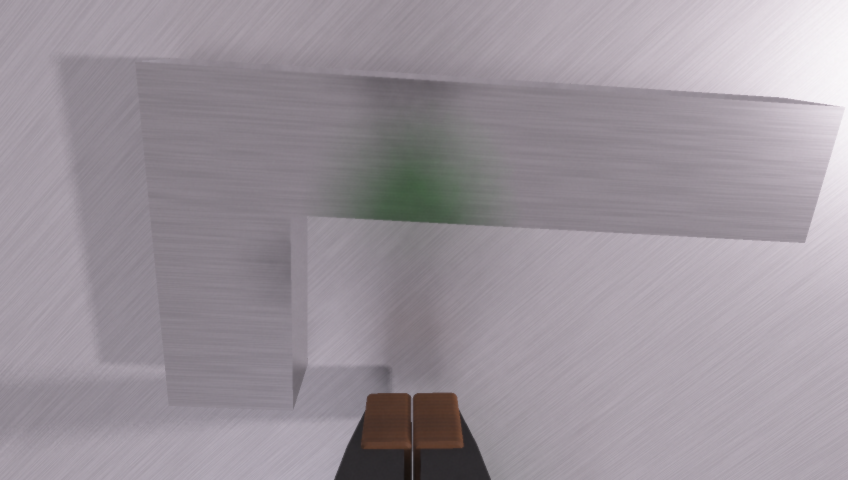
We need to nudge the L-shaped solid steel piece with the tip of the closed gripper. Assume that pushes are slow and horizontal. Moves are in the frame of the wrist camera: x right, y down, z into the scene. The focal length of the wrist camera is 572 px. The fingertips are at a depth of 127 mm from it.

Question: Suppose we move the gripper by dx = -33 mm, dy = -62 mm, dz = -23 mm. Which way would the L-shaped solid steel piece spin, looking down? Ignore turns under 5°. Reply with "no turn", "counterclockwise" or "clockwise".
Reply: clockwise
